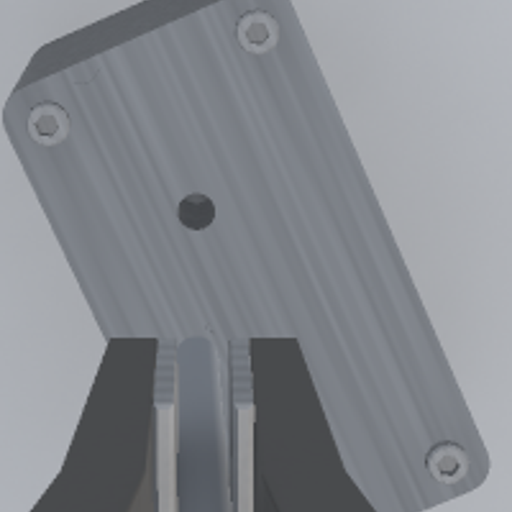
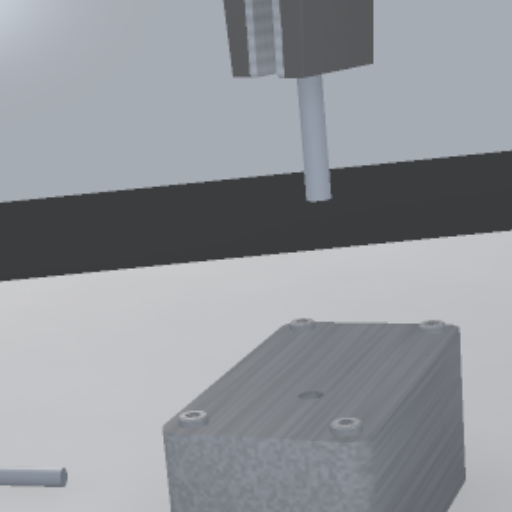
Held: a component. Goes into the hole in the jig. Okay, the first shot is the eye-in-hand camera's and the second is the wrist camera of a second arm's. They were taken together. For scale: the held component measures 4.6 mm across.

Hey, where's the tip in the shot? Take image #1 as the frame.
x=196, y=356
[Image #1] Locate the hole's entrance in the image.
x=196, y=211
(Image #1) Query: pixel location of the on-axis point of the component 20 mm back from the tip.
x=200, y=432
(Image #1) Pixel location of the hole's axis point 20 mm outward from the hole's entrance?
x=196, y=257
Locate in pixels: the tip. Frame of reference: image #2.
x=318, y=199
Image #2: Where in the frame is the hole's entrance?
x=310, y=395
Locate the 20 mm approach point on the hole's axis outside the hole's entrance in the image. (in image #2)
x=303, y=294
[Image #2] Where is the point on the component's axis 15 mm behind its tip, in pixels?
x=312, y=118
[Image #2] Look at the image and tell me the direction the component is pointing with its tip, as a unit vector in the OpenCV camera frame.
[0.11, 0.96, 0.27]
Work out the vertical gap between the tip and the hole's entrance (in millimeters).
37.0
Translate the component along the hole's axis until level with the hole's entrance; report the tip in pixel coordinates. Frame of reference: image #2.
x=331, y=387
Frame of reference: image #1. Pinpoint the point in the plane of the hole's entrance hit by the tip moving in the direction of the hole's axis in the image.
x=195, y=255
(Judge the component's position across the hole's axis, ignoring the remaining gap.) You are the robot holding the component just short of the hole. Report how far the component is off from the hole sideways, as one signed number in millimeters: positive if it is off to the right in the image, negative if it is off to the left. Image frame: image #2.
+4.0 mm
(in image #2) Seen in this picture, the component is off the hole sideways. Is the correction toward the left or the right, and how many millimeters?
Toward the left, 4.0 mm
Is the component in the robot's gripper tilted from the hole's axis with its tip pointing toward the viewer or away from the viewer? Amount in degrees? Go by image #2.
1° toward
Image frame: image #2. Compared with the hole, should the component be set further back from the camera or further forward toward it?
Further forward
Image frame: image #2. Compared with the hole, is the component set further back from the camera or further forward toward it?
Further back
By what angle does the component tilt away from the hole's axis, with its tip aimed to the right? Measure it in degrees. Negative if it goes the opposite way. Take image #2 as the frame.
1
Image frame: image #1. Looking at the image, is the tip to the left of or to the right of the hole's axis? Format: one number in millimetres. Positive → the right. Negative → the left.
-0.1
